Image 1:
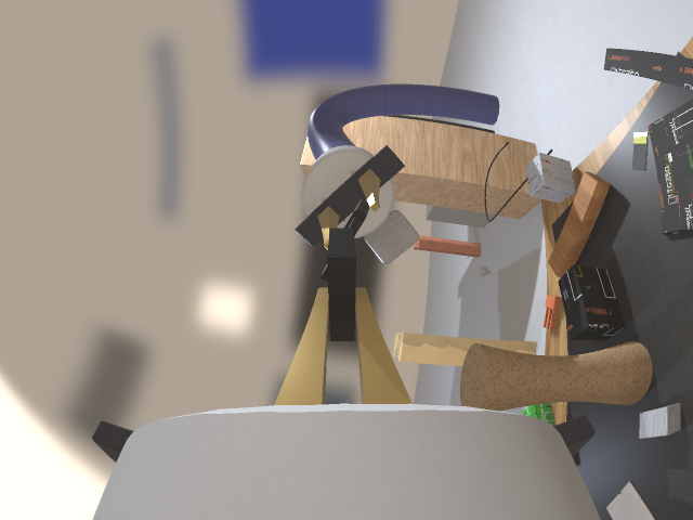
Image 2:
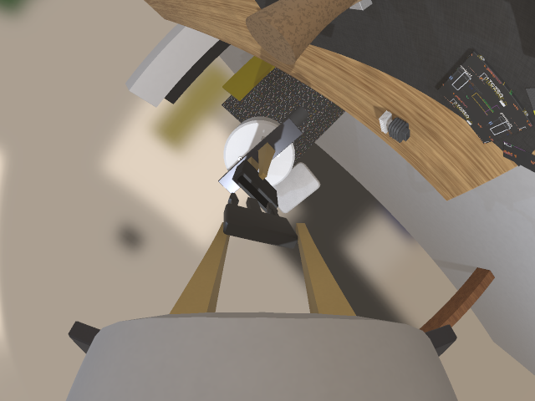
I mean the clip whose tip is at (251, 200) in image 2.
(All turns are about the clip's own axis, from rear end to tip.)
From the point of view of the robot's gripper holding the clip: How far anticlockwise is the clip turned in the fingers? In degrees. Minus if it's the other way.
-18
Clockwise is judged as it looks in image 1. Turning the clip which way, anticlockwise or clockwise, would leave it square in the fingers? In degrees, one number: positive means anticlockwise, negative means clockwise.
-18
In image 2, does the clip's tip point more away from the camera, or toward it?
Away
